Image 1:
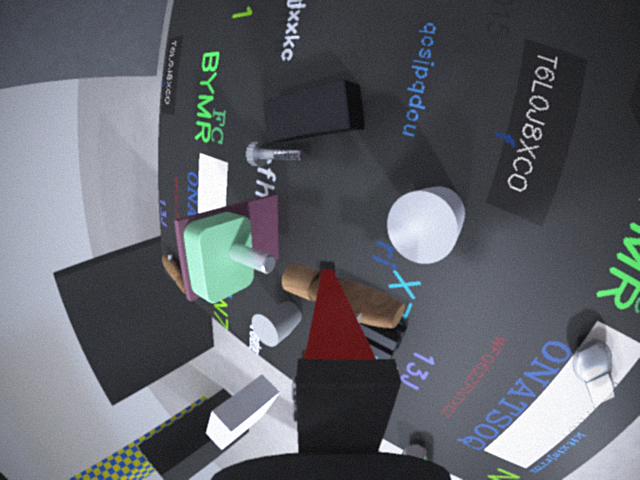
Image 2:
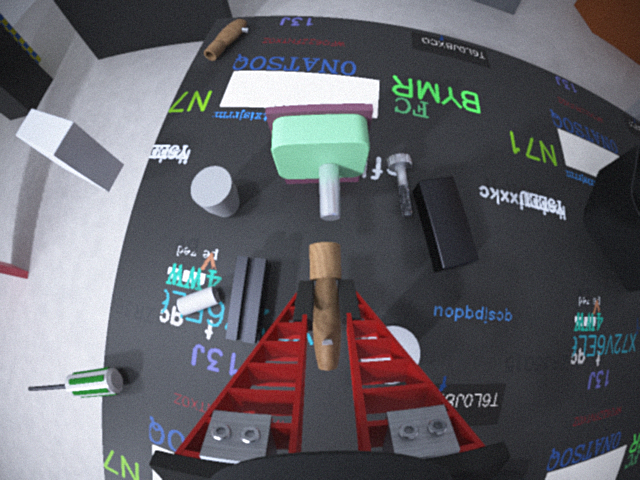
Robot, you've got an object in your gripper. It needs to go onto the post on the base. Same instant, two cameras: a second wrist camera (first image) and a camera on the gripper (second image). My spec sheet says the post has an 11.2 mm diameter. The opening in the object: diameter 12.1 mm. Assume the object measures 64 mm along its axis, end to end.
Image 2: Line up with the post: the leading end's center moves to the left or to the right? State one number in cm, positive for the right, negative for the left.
0.36
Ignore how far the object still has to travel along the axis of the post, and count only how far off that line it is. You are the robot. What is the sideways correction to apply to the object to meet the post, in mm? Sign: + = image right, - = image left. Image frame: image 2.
+3.6 mm
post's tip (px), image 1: (269, 264)
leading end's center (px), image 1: (291, 276)
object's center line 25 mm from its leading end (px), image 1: (328, 290)
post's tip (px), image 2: (330, 217)
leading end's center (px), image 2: (324, 245)
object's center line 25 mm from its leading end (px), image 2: (326, 292)
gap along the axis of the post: 1.47 cm
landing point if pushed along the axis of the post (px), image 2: (324, 219)
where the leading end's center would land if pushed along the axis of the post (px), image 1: (272, 269)
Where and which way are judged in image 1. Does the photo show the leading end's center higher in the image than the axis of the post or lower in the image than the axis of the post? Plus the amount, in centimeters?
lower, 0.20 cm
